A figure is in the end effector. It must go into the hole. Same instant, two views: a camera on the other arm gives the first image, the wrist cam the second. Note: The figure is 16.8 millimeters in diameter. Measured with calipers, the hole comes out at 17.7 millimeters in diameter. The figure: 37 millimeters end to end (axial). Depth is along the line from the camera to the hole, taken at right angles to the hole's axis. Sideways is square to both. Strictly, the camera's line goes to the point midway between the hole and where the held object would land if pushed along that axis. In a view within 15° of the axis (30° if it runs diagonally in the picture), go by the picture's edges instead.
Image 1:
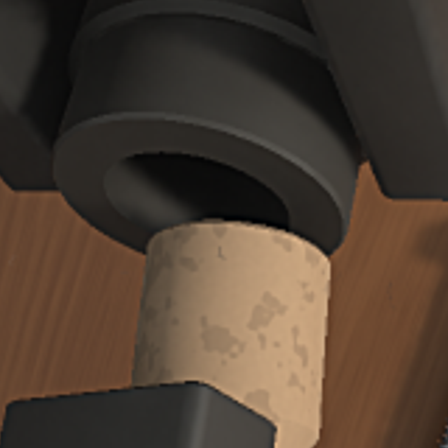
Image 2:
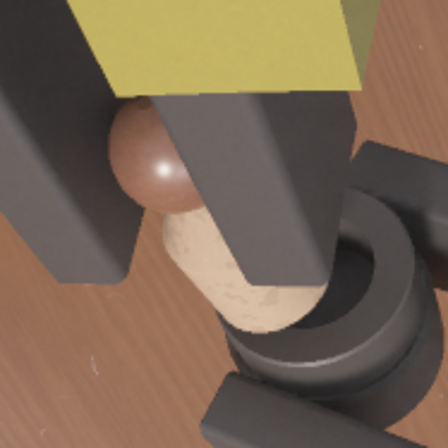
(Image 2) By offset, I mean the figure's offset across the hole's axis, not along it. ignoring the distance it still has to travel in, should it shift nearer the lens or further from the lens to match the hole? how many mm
further from the lens, 0.6 mm

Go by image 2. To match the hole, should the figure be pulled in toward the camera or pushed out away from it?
Pushed out

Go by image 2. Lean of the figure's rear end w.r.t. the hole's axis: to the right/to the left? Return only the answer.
left

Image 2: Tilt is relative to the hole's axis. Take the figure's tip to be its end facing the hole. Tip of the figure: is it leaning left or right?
Right.
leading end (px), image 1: [239, 254]
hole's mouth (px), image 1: [196, 205]
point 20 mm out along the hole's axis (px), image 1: [150, 416]
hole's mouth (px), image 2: [310, 269]
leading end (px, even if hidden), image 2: [273, 276]
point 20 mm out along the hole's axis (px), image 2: [273, 185]
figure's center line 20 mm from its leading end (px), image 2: [209, 191]
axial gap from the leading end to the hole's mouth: 3.4 mm
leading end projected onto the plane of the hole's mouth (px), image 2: [280, 289]
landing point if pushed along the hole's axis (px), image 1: [246, 220]

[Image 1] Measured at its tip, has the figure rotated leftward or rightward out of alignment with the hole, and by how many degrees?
Leftward, 6°

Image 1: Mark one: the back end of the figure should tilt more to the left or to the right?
left
